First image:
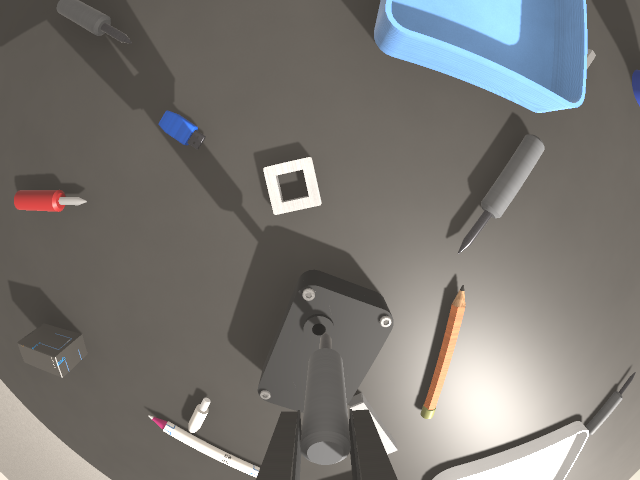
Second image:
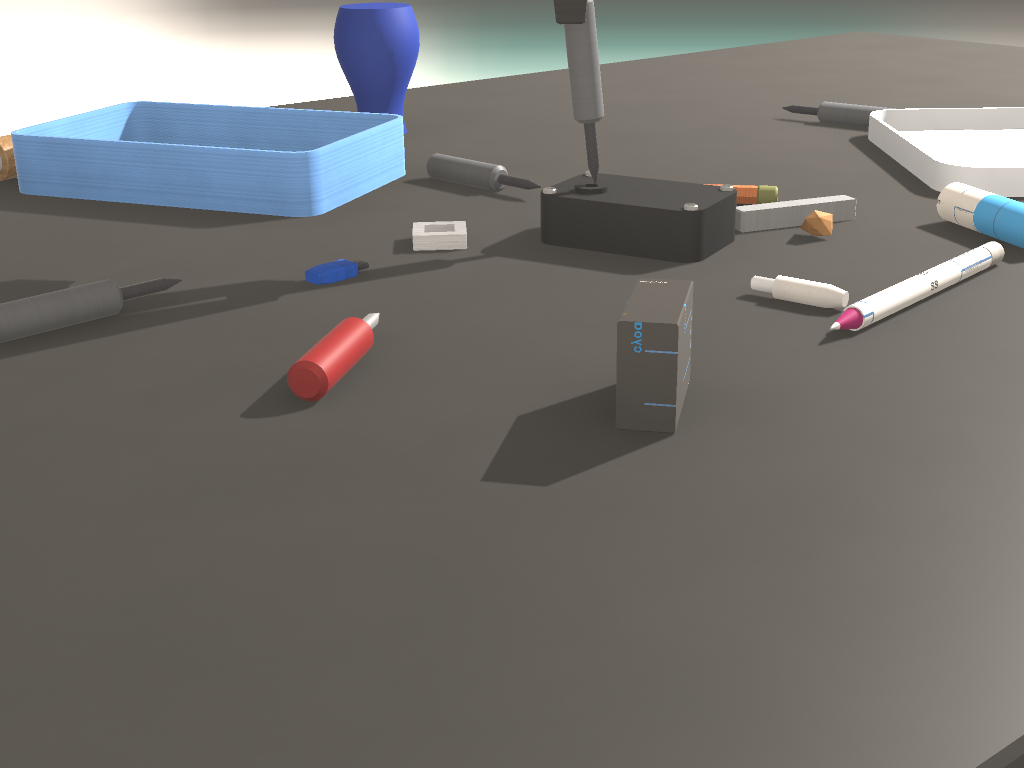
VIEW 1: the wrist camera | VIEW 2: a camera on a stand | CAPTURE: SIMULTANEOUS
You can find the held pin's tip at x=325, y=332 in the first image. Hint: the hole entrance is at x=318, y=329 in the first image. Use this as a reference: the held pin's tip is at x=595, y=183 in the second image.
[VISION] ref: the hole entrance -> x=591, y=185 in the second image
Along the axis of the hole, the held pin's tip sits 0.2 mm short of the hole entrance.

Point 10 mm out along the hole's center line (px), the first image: x=318, y=340
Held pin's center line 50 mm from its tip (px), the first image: x=325, y=390
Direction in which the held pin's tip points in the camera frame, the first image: [0.03, -0.15, 0.99]
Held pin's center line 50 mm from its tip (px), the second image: x=584, y=71
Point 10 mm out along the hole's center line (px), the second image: x=591, y=163
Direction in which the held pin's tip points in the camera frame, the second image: [0.12, 0.93, 0.36]
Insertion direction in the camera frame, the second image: [0.01, 0.93, 0.36]
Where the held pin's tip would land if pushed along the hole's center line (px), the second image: x=595, y=184
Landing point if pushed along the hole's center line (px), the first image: x=325, y=332
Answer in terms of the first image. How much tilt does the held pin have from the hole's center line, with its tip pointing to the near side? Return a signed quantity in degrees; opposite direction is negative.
-6
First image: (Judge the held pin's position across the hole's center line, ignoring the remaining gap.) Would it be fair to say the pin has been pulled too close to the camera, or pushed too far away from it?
pushed
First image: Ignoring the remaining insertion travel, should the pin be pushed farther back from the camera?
No.
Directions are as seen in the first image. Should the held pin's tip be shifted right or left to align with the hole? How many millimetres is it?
Left, 3.3 mm
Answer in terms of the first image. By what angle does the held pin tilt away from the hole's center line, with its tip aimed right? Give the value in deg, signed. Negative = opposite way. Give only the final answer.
1
